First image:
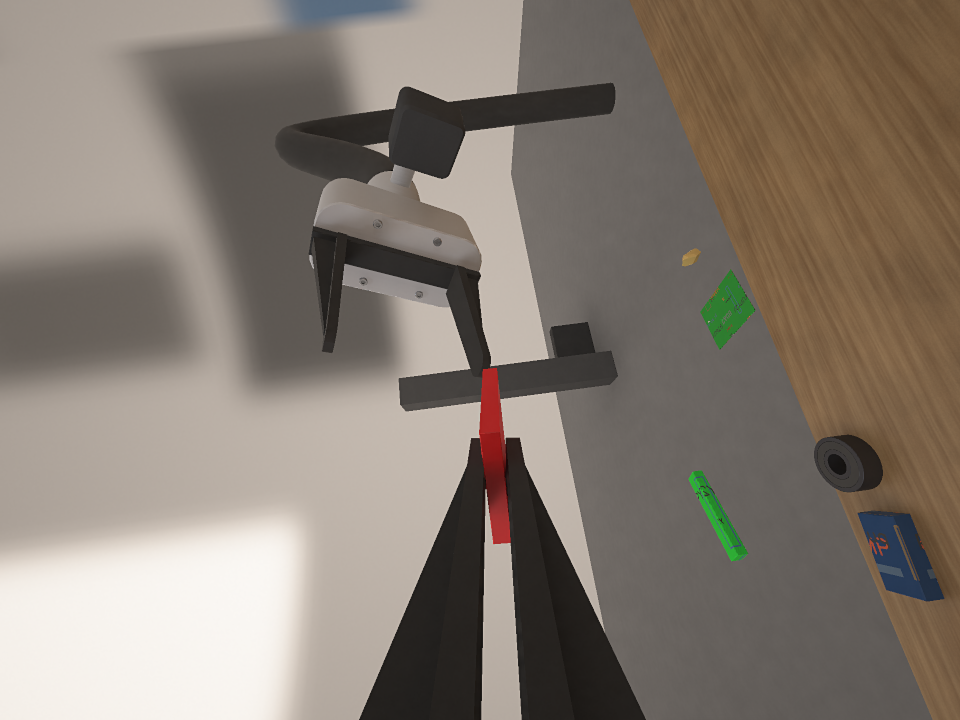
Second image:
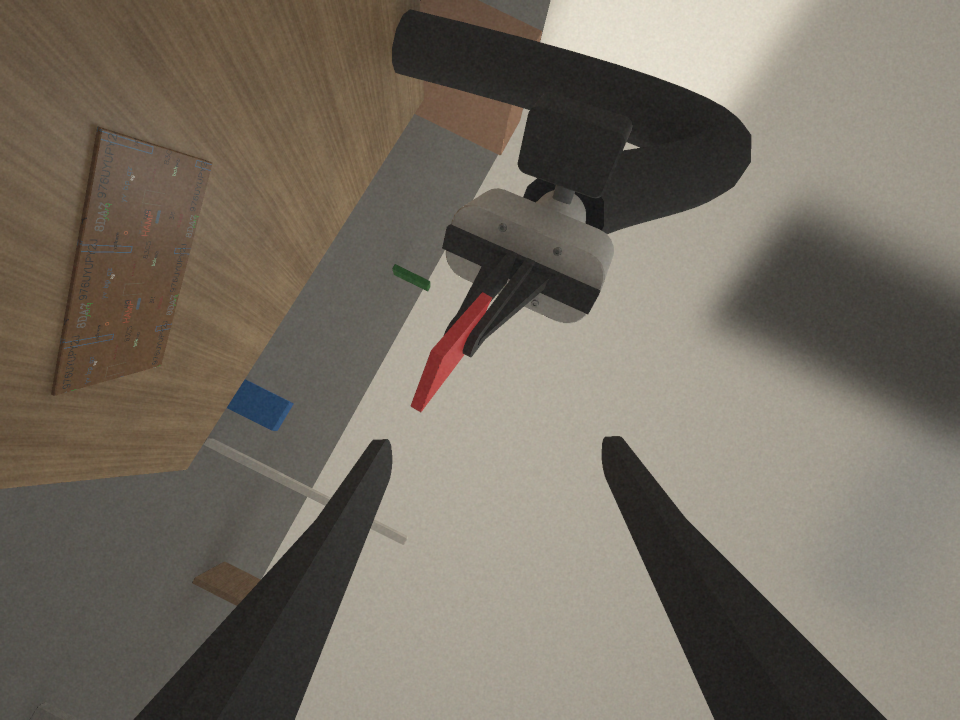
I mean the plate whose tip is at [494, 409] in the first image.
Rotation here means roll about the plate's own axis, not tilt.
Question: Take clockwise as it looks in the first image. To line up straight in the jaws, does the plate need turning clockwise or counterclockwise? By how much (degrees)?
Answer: clockwise, 5°
